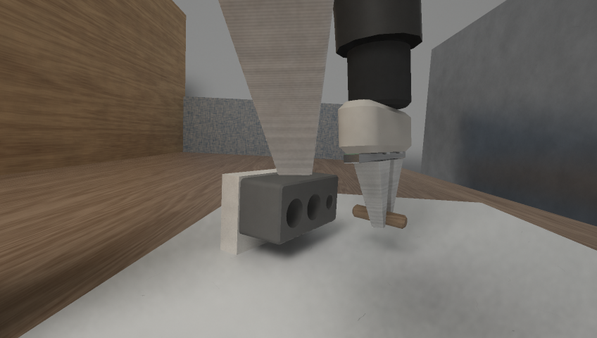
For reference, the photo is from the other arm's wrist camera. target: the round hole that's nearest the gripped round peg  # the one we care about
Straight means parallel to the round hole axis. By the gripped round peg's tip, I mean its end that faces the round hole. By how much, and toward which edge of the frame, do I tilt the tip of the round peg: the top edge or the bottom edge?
3° toward the bottom edge
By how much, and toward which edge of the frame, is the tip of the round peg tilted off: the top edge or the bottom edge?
3° toward the top edge
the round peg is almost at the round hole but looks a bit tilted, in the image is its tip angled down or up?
its tip is angled up.
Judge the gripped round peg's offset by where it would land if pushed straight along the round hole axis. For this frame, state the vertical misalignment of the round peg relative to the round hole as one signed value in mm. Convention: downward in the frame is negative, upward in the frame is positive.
-3.4 mm
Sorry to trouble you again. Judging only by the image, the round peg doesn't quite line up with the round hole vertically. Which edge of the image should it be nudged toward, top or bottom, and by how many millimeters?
Top, 3.4 mm
